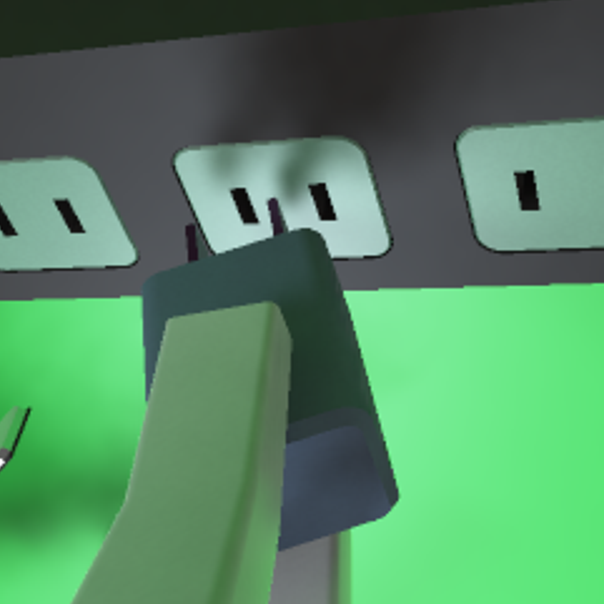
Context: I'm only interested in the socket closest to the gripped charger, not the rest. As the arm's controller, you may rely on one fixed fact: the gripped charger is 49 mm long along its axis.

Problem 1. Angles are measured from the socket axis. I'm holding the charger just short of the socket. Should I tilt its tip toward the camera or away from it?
Toward the camera.
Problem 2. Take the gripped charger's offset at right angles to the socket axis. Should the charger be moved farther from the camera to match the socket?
No
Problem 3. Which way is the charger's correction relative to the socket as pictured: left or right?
Right
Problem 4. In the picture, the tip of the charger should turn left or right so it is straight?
right
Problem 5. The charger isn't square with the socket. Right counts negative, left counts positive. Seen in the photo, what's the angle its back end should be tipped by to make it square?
18.9°
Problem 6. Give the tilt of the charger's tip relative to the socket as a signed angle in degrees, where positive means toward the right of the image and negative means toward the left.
-18.9°
